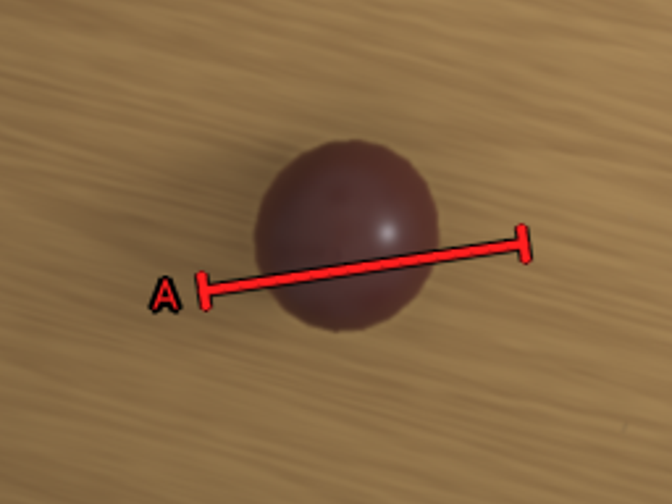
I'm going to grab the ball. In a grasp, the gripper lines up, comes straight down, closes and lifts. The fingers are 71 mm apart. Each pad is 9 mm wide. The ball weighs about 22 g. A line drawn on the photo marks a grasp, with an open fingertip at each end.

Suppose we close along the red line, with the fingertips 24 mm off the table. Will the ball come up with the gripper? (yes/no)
yes
